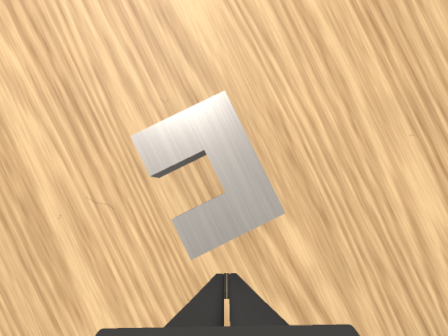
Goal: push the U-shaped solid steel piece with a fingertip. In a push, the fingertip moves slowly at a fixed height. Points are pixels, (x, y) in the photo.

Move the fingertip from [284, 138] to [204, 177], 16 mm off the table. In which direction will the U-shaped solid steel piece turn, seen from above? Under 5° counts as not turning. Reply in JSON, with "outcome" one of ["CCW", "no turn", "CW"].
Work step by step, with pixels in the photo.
In the photo, it goes mostly left.
The center of mass is at [213, 173].
The push's line passes through the center of mass.
Pushing left, through the center of mass, slides it with almost no turn.
Answer: {"outcome": "no turn"}
